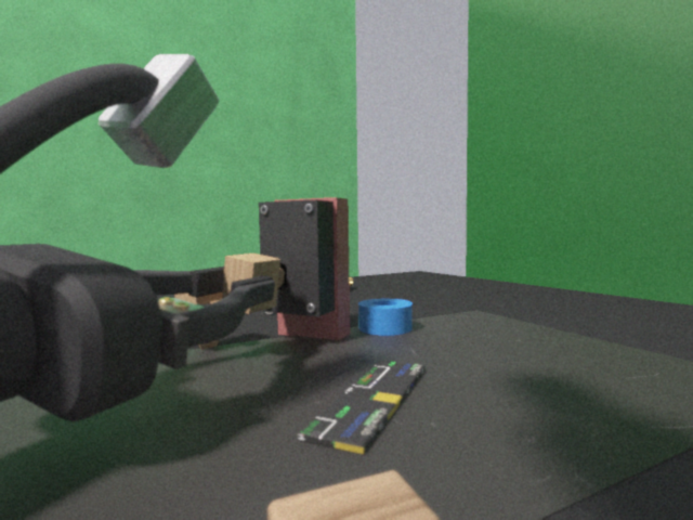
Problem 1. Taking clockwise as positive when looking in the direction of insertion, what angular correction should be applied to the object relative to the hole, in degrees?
-9°

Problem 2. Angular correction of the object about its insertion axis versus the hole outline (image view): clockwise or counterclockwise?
counterclockwise
